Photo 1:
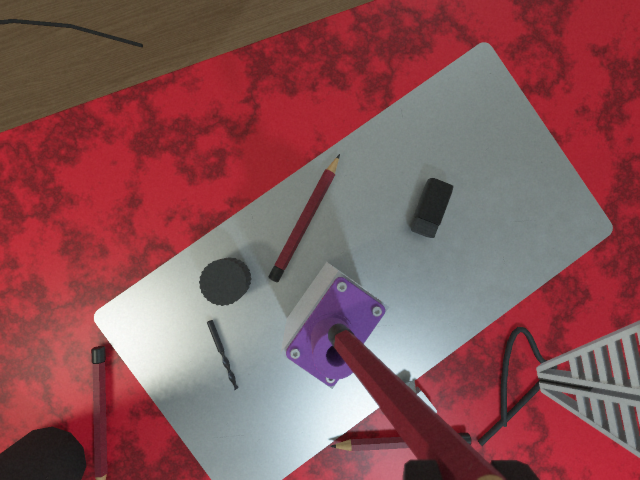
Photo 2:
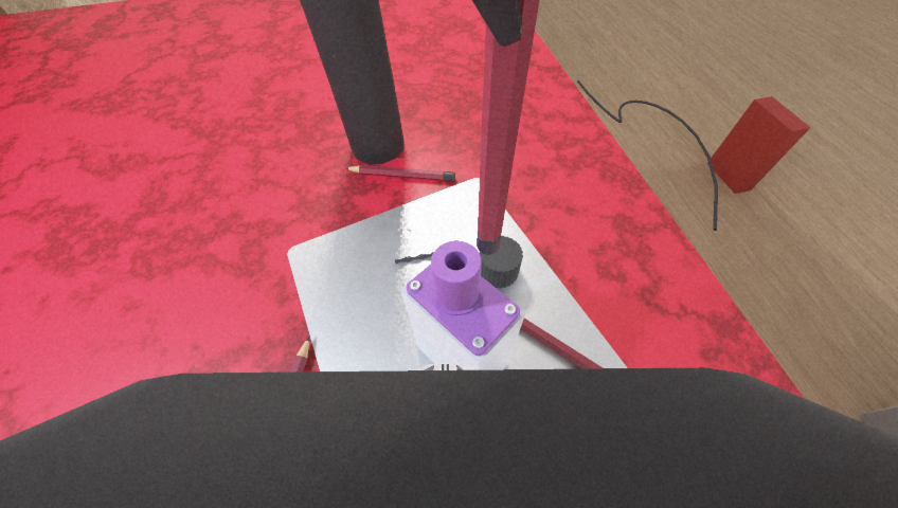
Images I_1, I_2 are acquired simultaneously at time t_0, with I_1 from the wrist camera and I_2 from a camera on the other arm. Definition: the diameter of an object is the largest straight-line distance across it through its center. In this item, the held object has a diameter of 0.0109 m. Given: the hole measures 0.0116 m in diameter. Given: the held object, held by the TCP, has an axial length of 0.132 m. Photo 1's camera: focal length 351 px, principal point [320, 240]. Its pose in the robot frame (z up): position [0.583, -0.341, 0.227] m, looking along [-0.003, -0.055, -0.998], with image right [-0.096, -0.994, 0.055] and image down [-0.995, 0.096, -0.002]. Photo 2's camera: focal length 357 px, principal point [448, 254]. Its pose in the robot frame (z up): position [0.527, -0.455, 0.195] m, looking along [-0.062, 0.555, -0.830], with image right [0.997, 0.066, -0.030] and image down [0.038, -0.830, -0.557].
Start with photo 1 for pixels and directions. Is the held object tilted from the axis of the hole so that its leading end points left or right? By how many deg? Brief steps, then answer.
Leading end at [338, 334]
50 mm back along its center line: [371, 371]
If it were straight, that would be at [353, 371]
The difference has a component of 17.1 px right
At about 2.84 px/mm, that's 17.1 / 2.84 = 6.0 mm
Its tail end leans asin(6.0 / 50) = 7° that way, so its leading end points left
Answer: left, 7°

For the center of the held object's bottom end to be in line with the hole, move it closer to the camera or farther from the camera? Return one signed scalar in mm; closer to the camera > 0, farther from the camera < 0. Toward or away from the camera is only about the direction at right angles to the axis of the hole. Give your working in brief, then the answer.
Photo 1: leading end at [338, 334], hole at [336, 355]
Photo 2: leading end at [487, 245], hole at [456, 260]
Let g be the gap along the axis, d the offset away from photo 1's camera, and s the offset to the right in photo 1
s ≈ 4.2 mm
In photo 1 it looks -9.3 mm out along the axis: 0.33 g + 0.95 d - 0.03 s = -9.3
In photo 2 it looks 6.7 mm out along the axis: 0.54 g - 0.14 d - 0.83 s = 6.7
Solving: g = 15.0 mm, d = -14.9 mm
Answer: -14.9
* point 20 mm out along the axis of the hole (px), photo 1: [341, 369]
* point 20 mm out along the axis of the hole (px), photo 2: [455, 237]
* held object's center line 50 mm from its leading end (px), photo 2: [494, 179]
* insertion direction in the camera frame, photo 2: [0.03, 0.56, 0.83]
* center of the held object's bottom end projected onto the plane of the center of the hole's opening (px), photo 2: [486, 262]
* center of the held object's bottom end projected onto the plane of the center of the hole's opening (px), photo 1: [335, 326]
